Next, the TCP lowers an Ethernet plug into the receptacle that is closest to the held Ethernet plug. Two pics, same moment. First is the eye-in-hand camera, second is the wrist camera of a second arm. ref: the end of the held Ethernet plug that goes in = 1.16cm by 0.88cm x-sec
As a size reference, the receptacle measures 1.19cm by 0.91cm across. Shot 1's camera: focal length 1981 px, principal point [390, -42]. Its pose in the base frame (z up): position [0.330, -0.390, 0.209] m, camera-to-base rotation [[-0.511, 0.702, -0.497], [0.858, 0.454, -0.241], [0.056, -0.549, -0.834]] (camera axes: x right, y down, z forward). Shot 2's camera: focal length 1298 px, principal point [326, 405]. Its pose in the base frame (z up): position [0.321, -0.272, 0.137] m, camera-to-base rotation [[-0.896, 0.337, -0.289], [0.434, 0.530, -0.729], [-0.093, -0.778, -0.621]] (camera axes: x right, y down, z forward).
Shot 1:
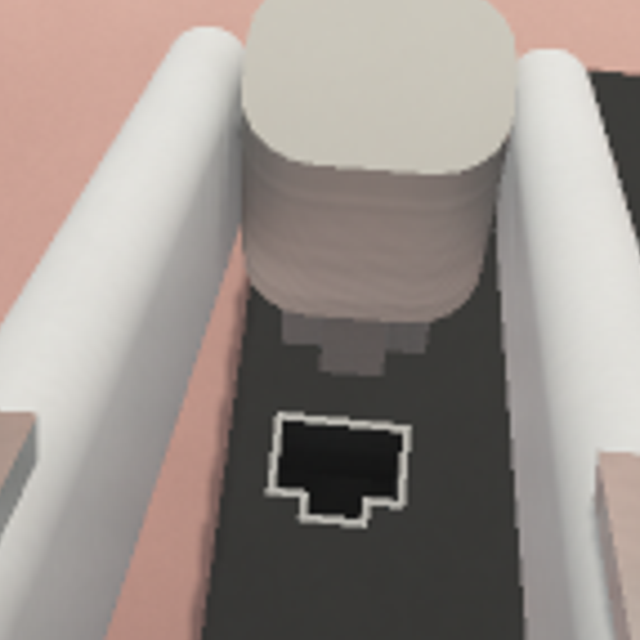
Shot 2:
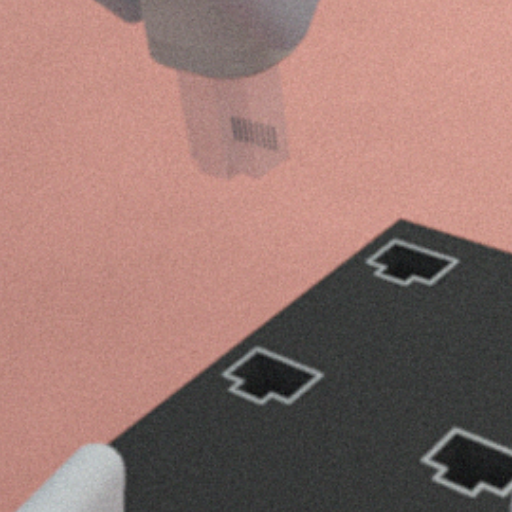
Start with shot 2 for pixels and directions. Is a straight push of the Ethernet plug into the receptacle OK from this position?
Yes. It's lined up and straight, so slide it straight in.
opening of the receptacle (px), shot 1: [339, 459]
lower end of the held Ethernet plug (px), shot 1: [355, 311]
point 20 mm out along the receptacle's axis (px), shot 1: [347, 383]
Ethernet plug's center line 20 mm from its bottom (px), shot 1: [366, 202]
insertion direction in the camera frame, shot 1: [-0.06, 0.55, 0.83]
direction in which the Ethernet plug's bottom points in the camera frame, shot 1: [-0.06, 0.55, 0.83]
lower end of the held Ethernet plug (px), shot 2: [240, 159]
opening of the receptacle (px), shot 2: [272, 374]
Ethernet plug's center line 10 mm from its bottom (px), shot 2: [230, 89]
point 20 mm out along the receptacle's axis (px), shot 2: [255, 261]
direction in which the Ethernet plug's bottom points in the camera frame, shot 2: [0.09, 0.78, 0.62]
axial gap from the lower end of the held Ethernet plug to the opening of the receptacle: 35.9 mm
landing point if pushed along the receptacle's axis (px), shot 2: [272, 375]
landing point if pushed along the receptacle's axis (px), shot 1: [340, 459]
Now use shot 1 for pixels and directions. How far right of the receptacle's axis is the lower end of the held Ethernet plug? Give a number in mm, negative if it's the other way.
+0.1
